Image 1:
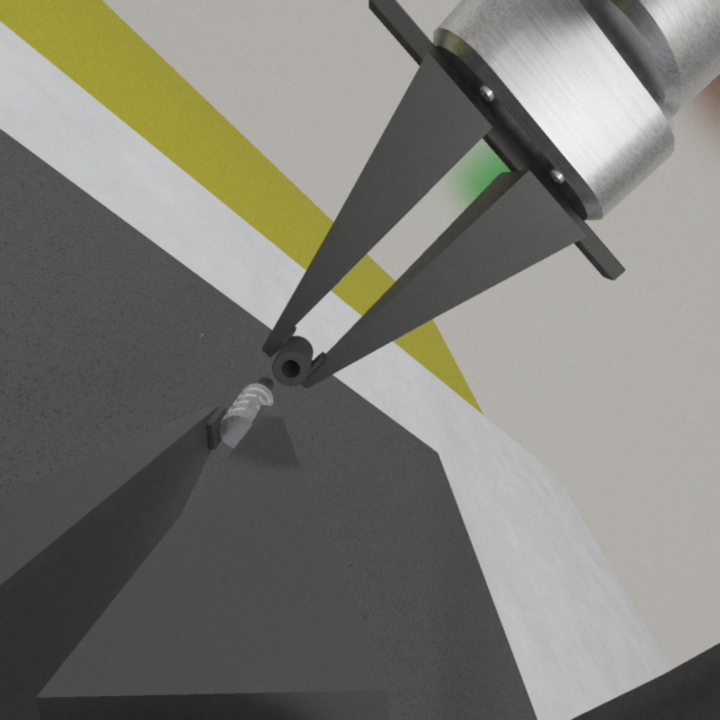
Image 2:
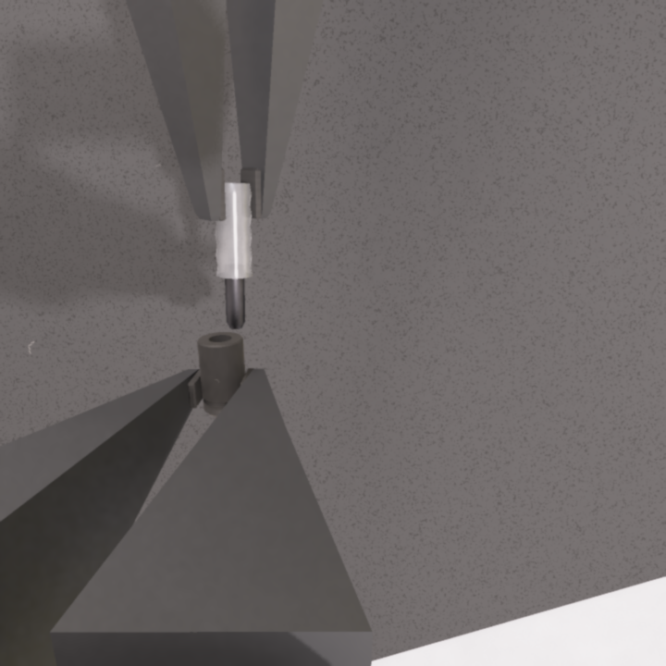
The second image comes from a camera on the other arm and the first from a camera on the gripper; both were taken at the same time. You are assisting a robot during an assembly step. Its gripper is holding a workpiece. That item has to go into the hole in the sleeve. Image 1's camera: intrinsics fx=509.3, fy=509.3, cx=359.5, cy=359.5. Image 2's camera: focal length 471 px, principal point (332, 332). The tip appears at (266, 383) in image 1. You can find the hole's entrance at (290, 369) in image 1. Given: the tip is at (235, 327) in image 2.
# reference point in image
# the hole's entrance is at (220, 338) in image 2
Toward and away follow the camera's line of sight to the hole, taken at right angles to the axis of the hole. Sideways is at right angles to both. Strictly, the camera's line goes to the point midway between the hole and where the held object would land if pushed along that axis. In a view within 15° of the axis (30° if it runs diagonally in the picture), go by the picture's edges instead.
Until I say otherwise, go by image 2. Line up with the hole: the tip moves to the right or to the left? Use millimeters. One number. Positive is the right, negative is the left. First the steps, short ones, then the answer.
Tip at (235, 327), hole at (220, 338)
Gap along the axis ≈ 0.2 mm
Pushed straight in, it lands at (235, 328)
Its miss has a component of 16.6 px to the right
Scale that way ≈ 3.27 px/mm
Offset = 16.6 / 3.27 = 5.1 mm
Answer: -5.1
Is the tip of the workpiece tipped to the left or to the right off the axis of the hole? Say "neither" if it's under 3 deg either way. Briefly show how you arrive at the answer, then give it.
Tip at (235, 327)
30 mm back along its center line: (233, 233)
If it were straight, that would be at (229, 233)
The difference has a component of 4.5 px to the right
At about 3.36 px/mm, that's 4.5 / 3.36 = 1.3 mm
Its back end leans asin(1.3 / 30) = 2° that way, so its tip points to the left
Answer: neither
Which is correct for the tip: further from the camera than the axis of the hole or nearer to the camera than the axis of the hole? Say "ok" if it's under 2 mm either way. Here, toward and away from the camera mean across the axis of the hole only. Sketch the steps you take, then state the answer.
Image 2: tip at (235, 327), hole at (220, 338)
Image 1: tip at (266, 383), hole at (290, 369)
Let g be the gap along the axis, d the offset away from image 2's camera, and s the offset to the right in image 2
s ≈ 5.1 mm
In image 2 it looks 3.1 mm out along the axis: 0.95 g + 0.32 d - 0.01 s = 3.1
In image 1 it looks 7.6 mm out along the axis: 0.33 g + 0.93 d - 0.18 s = 7.6
Solving: g = 0.3 mm, d = 9.1 mm
Answer: Further
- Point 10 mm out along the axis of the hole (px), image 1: (287, 378)
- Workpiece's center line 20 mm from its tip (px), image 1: (255, 401)
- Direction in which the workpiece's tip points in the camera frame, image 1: [0.01, -0.27, 0.96]
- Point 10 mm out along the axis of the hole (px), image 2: (217, 306)
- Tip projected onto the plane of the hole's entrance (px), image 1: (266, 382)
